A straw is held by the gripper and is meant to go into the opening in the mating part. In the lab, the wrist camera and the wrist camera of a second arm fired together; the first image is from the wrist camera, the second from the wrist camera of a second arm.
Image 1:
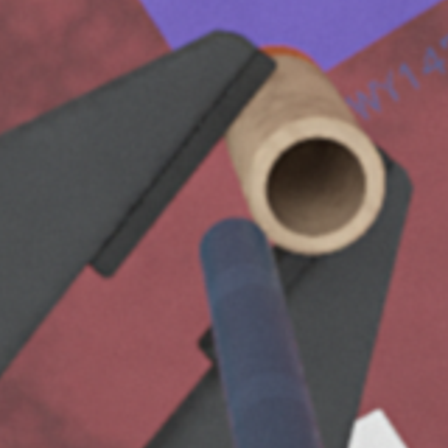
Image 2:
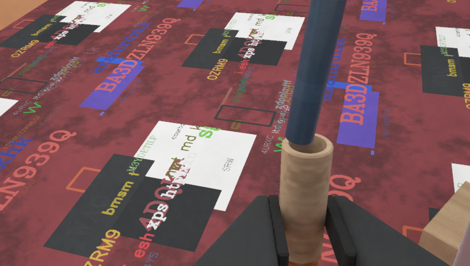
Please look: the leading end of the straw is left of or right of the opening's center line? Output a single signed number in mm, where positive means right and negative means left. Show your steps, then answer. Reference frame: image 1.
Tip at (234, 250), opening at (315, 187)
Gap along the axis ≈ 6.0 mm
Pushed straight in, it lands at (228, 232)
Its miss has a component of 85.2 px left
Scale that way ≈ 11.9 px/mm
Offset = 85.2 / 11.9 = 7.2 mm
=> -7.2

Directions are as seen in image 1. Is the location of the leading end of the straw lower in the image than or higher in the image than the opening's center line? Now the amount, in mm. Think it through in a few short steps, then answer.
Tip at (234, 250), opening at (315, 187)
Gap along the axis ≈ 6.0 mm
Pushed straight in, it lands at (228, 232)
Its miss has a component of 45.6 px down in the image
Scale that way ≈ 11.73 px/mm
Offset = 45.6 / 11.73 = 3.9 mm
=> 3.9 mm lower

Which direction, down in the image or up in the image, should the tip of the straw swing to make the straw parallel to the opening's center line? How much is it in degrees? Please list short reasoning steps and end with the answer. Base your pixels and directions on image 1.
Tip at (234, 250)
30 mm back along its center line: (271, 416)
If it were straight, that would be at (268, 357)
The difference has a component of 60.3 px down in the image
At about 13.67 px/mm, that's 60.3 / 13.67 = 4.4 mm
Its back end leans asin(4.4 / 30) = 8° that way, so its tip points up in the image
=> 8° down
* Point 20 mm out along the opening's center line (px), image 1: (345, 246)
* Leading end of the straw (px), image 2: (299, 136)
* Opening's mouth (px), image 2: (307, 143)
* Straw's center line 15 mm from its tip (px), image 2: (313, 70)
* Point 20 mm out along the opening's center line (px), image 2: (314, 58)
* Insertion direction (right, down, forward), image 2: [0.01, 0.88, 0.48]
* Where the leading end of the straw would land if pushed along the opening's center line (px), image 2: (297, 161)

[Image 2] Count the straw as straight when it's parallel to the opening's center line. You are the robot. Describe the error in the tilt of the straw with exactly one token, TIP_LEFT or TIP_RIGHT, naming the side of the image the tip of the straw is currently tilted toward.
TIP_LEFT

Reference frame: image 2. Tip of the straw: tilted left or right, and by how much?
Left by 7°
